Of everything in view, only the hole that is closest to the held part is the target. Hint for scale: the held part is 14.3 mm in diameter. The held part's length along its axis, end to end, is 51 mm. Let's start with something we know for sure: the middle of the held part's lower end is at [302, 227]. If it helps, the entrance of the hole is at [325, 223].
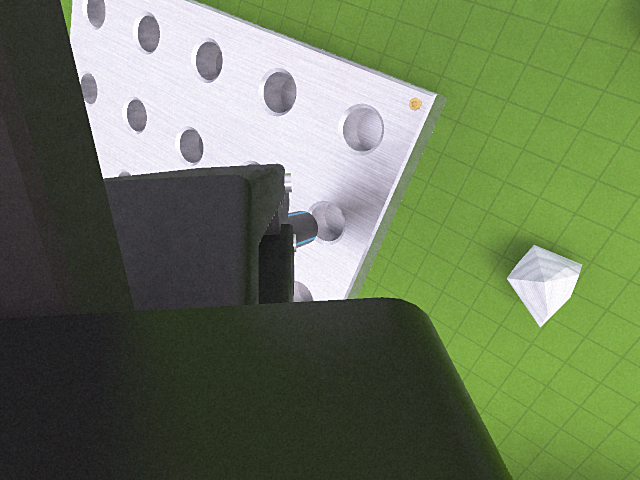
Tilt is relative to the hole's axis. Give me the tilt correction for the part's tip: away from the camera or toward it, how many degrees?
Toward the camera, 7.4°

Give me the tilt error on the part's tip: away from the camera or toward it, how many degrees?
Away from the camera, 7.4°

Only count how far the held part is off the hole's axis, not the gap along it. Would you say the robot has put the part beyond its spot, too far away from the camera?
Yes

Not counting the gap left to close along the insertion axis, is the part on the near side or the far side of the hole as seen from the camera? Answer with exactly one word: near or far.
far

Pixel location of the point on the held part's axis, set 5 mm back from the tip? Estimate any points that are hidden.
[297, 229]

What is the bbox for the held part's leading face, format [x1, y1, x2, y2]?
[287, 210, 318, 244]

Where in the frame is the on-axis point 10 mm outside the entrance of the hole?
[313, 227]

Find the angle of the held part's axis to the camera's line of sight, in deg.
26.8°

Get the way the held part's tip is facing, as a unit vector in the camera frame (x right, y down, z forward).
[0.40, -0.14, 0.90]

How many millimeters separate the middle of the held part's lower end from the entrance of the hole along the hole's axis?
11.9 mm

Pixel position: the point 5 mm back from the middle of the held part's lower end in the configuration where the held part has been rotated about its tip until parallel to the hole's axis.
[296, 230]

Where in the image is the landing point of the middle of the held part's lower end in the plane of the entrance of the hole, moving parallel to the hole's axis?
[316, 222]
